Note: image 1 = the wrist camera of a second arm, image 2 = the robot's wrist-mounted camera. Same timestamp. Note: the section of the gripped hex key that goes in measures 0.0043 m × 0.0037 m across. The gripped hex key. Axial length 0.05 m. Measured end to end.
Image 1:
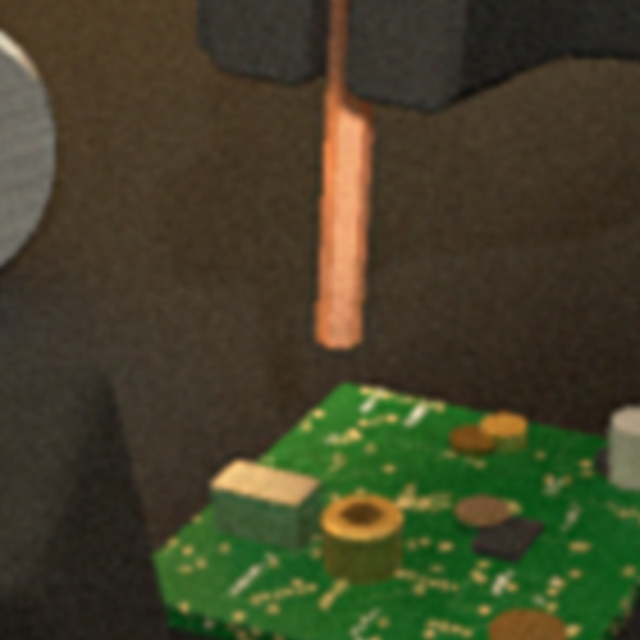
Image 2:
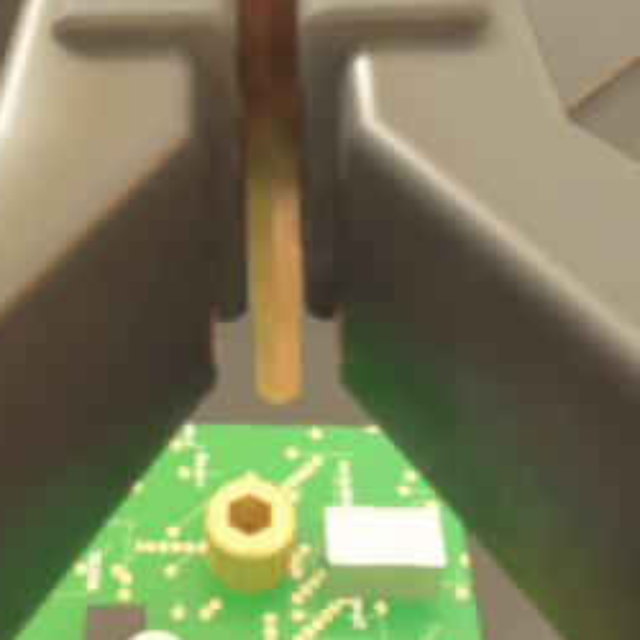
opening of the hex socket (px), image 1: [361, 514]
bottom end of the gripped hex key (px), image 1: [338, 341]
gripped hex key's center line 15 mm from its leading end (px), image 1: [346, 192]
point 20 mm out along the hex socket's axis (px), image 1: [356, 340]
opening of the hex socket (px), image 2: [249, 514]
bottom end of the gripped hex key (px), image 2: [278, 385]
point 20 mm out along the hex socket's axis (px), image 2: [252, 375]
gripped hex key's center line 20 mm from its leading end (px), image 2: [274, 234]
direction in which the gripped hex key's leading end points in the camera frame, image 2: [0.06, 0.74, 0.66]
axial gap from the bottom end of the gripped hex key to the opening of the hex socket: 19 mm
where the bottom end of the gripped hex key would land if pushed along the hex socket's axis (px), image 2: [273, 519]
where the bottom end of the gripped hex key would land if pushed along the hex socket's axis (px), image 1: [345, 507]

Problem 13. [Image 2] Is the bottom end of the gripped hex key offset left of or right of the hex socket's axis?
right

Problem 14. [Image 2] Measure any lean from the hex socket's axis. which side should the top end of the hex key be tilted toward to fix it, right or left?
right

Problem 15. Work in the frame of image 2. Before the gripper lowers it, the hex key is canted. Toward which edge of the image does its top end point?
Left

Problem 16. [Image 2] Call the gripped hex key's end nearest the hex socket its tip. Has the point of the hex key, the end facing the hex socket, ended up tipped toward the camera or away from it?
Away from it

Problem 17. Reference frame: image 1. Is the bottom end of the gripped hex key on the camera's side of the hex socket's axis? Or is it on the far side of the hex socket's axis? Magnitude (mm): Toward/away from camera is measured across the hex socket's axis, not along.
1 mm to the far side

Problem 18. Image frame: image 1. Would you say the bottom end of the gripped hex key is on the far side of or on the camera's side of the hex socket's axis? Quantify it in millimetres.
1 mm to the far side

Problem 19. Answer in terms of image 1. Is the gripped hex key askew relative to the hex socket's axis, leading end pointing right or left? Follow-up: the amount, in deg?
5° left
